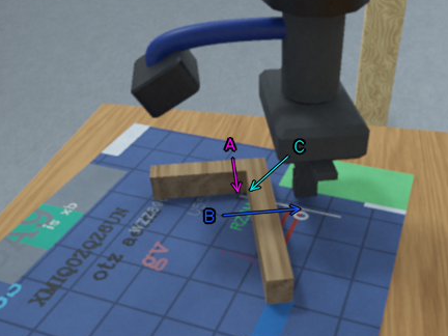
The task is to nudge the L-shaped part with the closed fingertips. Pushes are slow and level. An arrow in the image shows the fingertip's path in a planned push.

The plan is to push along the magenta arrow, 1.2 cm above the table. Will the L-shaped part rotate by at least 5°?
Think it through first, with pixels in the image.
The push goes from (232, 158) to (237, 191).
In the image, it goes mostly down.
The center of mass is at (240, 205).
The push's line passes through the center of mass.
Pushing down, through the center of mass, slides it with almost no turn.
Answer: No.
